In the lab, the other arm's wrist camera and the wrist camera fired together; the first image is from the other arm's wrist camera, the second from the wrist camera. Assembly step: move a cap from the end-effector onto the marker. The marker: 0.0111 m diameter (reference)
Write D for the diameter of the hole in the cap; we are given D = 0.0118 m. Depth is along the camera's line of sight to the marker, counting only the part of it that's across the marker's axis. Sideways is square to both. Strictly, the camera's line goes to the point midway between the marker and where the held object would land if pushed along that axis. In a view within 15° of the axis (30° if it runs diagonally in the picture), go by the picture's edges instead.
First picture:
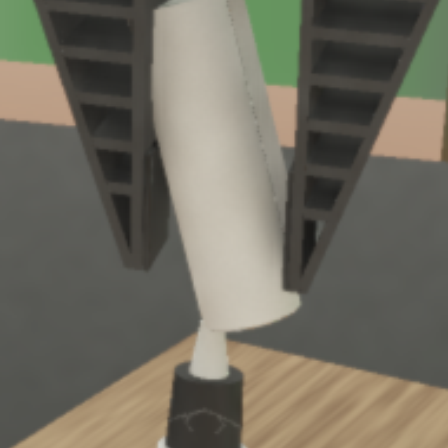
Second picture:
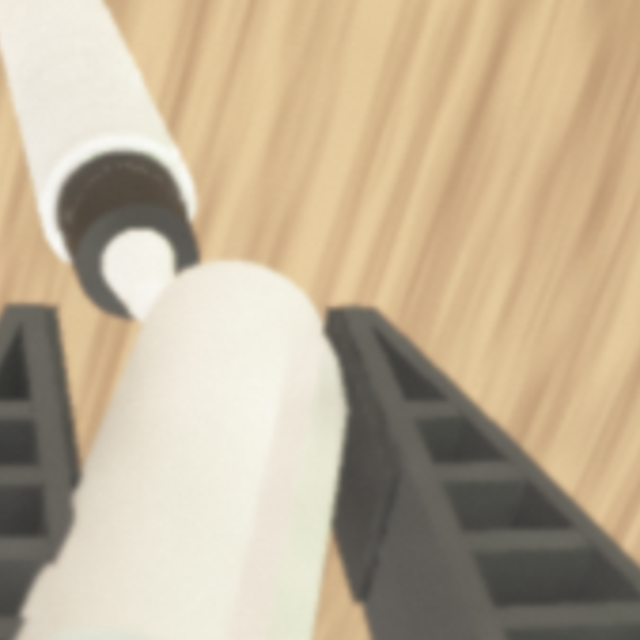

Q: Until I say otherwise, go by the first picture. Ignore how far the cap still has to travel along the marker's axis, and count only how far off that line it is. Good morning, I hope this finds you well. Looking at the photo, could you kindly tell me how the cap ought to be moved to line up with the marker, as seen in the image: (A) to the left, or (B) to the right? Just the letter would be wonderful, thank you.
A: A

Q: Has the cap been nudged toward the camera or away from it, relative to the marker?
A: Toward it

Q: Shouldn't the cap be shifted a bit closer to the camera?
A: No

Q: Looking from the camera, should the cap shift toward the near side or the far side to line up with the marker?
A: Far side

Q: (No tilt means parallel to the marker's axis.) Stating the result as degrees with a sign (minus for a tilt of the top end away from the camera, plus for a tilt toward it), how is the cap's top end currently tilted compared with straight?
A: -2°

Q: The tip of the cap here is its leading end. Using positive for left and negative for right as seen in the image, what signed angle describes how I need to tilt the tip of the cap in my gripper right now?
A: 18°

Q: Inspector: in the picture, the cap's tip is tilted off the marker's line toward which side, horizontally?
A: Right
